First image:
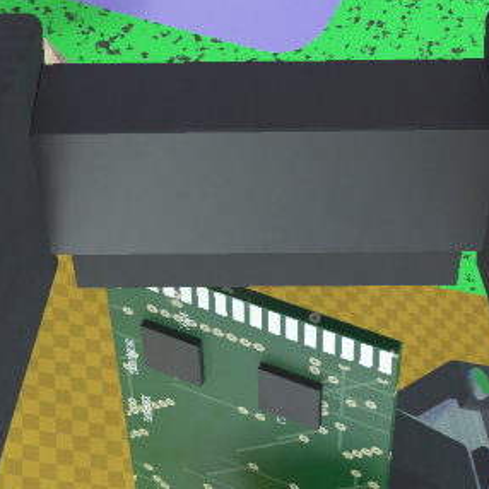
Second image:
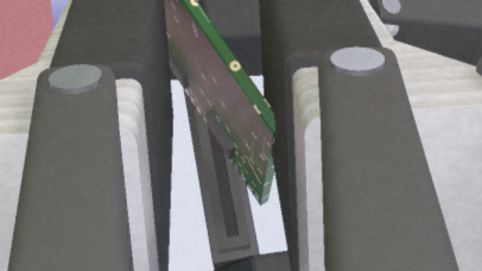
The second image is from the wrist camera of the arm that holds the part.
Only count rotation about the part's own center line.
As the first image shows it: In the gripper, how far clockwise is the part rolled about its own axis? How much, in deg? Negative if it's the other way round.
29.7
